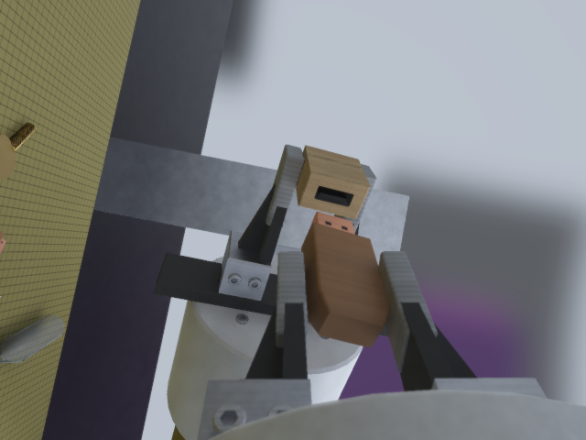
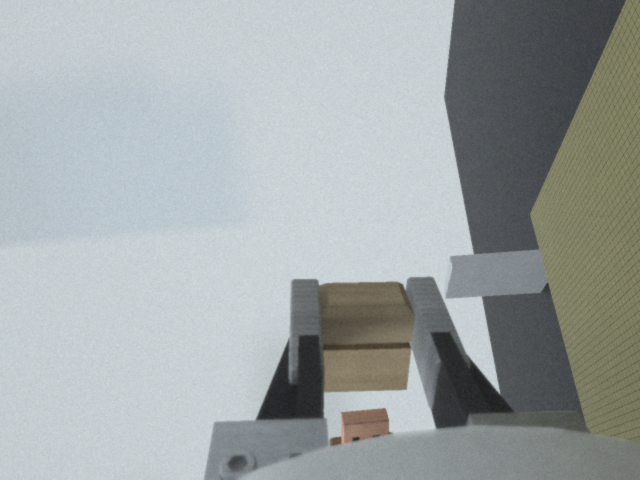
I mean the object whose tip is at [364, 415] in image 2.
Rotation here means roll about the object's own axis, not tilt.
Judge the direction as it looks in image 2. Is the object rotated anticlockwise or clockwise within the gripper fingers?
anticlockwise

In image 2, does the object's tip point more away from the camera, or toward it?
toward

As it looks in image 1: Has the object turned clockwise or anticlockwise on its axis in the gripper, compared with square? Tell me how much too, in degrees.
19° clockwise

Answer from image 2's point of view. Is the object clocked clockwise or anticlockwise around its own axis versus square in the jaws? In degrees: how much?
19° anticlockwise
